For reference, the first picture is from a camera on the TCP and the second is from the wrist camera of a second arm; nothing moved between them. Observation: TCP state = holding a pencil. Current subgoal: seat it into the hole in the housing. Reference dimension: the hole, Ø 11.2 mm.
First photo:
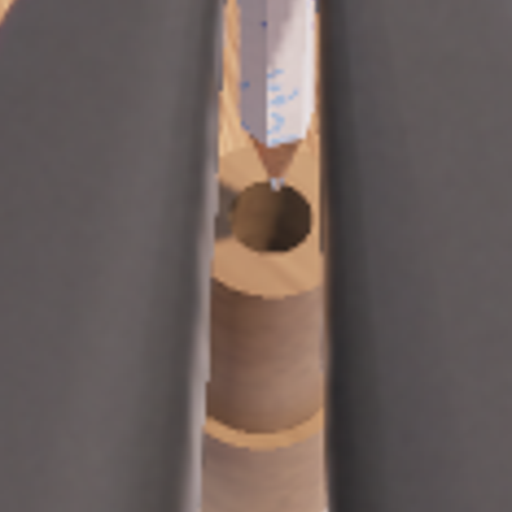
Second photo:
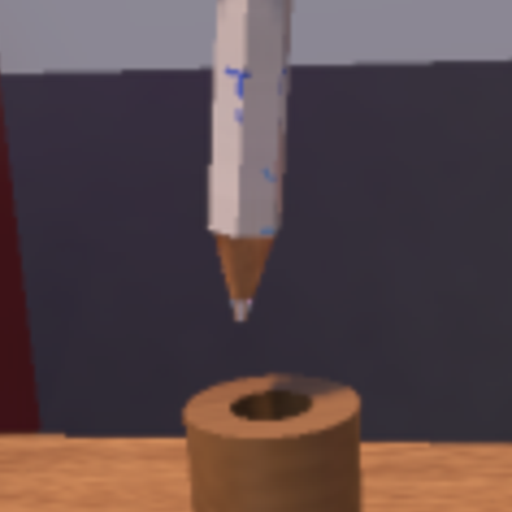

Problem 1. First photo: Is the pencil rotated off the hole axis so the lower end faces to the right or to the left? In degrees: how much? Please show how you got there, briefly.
Lower end at [276, 186]
20 mm back along its center line: [276, 69]
If it were straight, that would be at [284, 80]
The difference has a component of 9.3 px to the left
At about 8.29 px/mm, that's 9.3 / 8.29 = 1.1 mm
Its tail end leans asin(1.1 / 20) = 3° that way, so its lower end points to the right
=> right, 3°

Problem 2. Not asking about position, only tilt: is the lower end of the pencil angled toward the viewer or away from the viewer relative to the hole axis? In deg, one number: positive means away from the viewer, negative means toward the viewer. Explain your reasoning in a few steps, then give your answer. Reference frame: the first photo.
If it were straight, the pencil would be seen about 37° from end-on
It's seen about 42° from end-on
Its tail end leans 42 - 37 = 5° away from the viewer, so its lower end points toward the viewer
=> -5

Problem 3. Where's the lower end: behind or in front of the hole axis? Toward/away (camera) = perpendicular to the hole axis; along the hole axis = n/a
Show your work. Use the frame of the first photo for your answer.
The first photo: lower end at [276, 186], hole at [270, 217]
The second photo: lower end at [240, 320], hole at [271, 405]
Let g be the gap along the axis, d the offset away from the first photo's camera, and s the offset to the right in the first photo
s ≈ 0.5 mm
In the first photo it looks 3.6 mm out along the axis: 0.59 g + 0.81 d = 3.6
In the second photo it looks 11.1 mm out along the axis: 0.94 g - 0.19 d - 0.29 s = 11.1
Solving: g = 11.2 mm, d = -3.7 mm
=> in front
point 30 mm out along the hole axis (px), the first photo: [281, 62]
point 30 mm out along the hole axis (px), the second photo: [259, 174]
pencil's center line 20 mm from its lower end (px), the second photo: [247, 162]
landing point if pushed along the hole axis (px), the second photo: [245, 403]
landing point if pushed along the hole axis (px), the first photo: [272, 242]
